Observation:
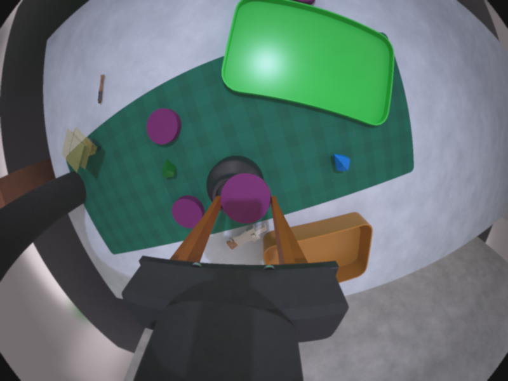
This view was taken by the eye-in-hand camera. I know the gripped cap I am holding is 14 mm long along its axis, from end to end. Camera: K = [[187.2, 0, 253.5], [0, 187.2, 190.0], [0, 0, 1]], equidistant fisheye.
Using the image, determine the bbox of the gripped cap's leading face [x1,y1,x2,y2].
[225, 174, 271, 220]

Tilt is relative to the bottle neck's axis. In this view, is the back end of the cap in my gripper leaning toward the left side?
Yes

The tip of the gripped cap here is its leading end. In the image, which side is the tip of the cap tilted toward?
Right

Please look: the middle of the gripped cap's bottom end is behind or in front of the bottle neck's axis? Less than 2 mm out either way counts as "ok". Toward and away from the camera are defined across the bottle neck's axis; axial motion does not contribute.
in front

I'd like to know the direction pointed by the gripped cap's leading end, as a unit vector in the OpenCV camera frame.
[0.16, -0.05, 0.99]

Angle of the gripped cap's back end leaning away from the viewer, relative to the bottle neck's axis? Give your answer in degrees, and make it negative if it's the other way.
-15

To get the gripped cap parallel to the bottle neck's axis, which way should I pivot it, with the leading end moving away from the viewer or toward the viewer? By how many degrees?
15° toward

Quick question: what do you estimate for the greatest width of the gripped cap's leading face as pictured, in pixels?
47

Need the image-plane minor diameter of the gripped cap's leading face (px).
46

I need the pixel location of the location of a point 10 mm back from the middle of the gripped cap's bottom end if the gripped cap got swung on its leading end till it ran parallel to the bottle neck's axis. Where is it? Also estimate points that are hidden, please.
(247, 201)

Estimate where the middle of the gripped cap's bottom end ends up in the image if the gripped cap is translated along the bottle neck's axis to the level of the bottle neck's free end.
(248, 192)

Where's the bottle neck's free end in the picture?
(231, 197)

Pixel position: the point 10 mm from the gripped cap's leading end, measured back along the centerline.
(245, 198)

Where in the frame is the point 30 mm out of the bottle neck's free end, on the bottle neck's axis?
(227, 209)

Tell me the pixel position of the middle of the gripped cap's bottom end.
(247, 197)
